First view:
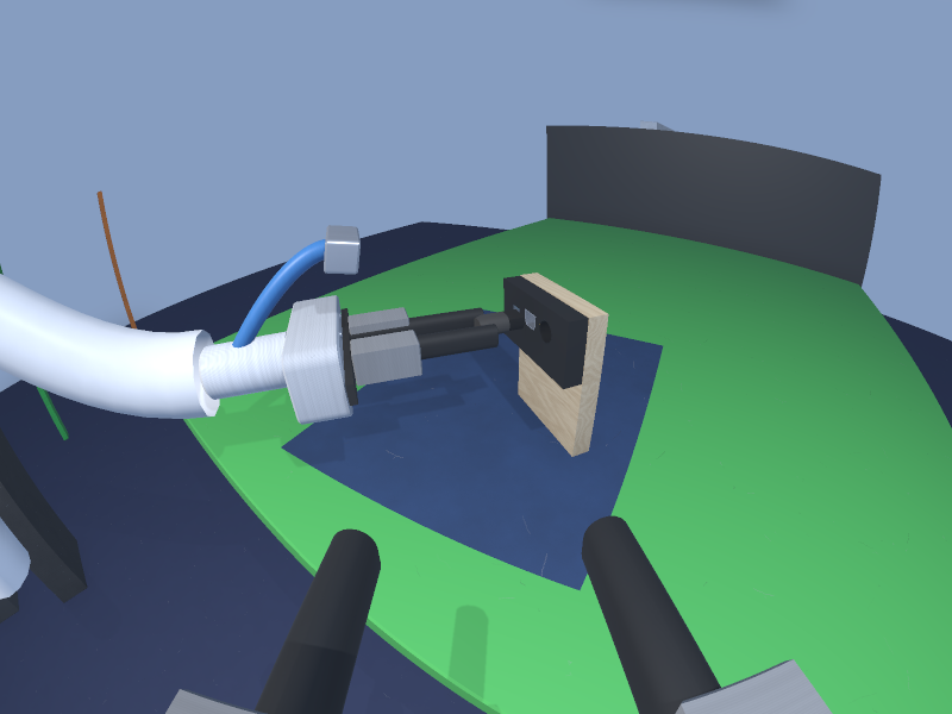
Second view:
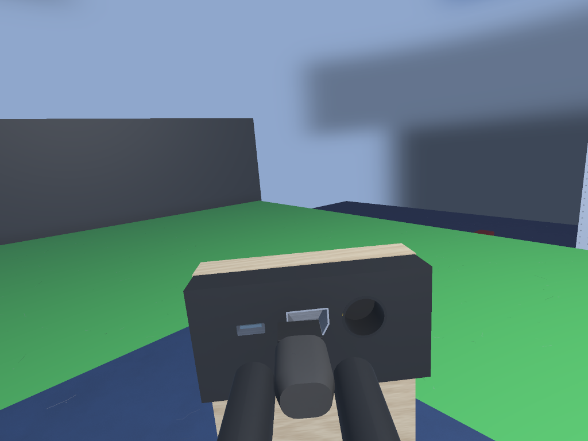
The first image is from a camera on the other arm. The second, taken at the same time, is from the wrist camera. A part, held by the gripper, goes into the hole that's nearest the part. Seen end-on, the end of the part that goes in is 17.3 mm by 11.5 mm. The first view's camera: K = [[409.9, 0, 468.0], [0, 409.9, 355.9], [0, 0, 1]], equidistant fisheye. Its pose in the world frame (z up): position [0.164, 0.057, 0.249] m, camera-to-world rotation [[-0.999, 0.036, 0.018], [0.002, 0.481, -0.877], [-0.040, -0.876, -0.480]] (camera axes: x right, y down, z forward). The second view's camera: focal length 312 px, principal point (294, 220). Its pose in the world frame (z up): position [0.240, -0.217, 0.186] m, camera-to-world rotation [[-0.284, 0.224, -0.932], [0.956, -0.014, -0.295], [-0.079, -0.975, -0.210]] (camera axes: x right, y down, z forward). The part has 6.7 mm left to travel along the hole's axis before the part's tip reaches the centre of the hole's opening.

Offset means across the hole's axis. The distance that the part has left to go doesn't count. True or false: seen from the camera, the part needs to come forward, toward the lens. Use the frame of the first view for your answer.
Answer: True
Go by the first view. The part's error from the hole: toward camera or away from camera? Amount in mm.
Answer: Away from camera, 4 mm.
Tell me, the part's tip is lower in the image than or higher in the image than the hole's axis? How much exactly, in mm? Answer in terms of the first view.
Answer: Higher, 2 mm
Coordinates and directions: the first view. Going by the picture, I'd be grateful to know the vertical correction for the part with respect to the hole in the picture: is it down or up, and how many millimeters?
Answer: Down, 2 mm
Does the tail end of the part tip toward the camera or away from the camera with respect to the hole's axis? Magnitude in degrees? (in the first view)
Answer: Away, 1°
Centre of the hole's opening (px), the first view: (530, 320)
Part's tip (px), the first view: (520, 319)
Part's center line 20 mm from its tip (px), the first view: (498, 323)
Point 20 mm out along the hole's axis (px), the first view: (508, 324)
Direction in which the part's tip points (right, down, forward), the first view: [0.94, -0.18, 0.28]
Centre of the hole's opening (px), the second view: (308, 323)
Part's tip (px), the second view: (298, 332)
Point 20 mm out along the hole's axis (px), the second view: (313, 350)
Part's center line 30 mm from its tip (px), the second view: (304, 382)
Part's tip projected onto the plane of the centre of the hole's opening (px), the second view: (297, 324)
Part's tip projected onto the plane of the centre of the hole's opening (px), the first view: (527, 317)
